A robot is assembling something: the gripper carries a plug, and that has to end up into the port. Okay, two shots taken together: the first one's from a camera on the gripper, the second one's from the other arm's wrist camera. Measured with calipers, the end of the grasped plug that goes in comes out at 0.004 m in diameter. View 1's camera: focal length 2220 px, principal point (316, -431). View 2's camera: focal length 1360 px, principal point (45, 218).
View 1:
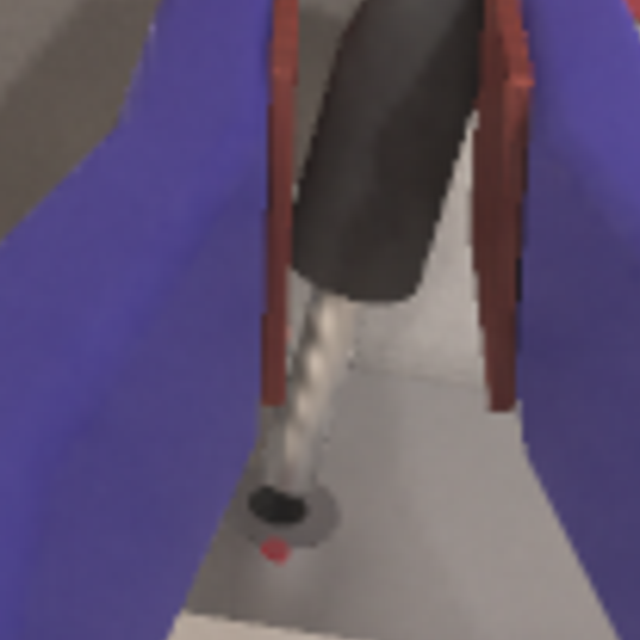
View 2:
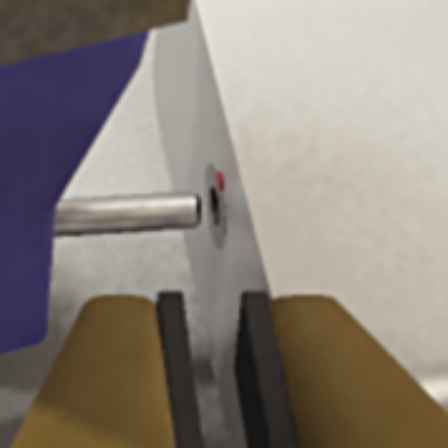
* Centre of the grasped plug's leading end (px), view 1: (284, 483)
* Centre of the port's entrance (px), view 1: (277, 506)
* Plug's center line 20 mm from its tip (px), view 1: (358, 237)
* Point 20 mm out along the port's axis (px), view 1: (329, 260)
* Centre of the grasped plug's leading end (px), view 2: (199, 209)
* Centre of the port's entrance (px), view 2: (215, 206)
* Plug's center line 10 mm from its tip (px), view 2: (104, 215)
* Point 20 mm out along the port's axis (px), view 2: (25, 228)
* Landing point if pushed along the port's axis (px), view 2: (214, 207)
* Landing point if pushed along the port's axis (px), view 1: (281, 501)
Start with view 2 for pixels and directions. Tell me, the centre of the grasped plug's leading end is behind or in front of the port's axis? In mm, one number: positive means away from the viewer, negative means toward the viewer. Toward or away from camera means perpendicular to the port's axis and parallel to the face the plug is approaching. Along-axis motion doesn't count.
1
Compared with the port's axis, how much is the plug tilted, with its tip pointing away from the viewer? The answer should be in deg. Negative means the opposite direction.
-4
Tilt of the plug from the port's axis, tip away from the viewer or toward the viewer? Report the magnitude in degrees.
4° toward
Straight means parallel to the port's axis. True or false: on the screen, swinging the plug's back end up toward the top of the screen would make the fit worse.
True
